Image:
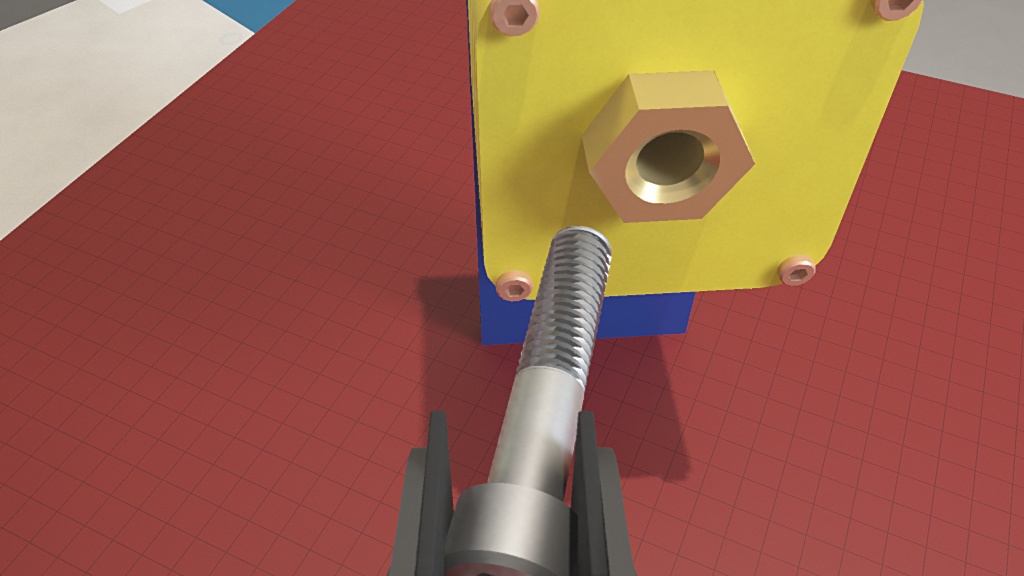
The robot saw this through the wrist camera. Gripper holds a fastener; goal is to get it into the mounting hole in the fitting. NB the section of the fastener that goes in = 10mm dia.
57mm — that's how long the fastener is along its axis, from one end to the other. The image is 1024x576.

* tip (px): [581, 247]
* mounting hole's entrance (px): [672, 168]
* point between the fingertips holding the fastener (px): [511, 470]
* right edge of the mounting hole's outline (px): [706, 159]
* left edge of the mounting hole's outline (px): [638, 176]
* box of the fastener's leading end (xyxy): [551, 224, 611, 268]
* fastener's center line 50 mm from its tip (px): [514, 537]
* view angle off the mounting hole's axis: 43 degrees
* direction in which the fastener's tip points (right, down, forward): [0.21, -0.72, 0.66]
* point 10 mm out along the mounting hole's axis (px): [686, 212]
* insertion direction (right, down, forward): [-0.07, -0.74, 0.67]
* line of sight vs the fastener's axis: 45 degrees
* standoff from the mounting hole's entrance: 6.0 mm
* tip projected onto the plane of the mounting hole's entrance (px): [576, 221]

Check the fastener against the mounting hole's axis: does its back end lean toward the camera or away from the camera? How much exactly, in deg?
toward, 5 degrees

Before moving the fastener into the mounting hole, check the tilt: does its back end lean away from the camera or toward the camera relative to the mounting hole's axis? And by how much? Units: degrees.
toward, 5 degrees

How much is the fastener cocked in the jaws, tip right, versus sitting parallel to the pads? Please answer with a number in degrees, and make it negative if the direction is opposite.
12

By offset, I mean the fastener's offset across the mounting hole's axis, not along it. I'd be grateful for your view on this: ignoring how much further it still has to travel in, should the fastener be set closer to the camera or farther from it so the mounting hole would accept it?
closer

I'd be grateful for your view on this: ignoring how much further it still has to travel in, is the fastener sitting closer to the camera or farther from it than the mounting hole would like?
farther
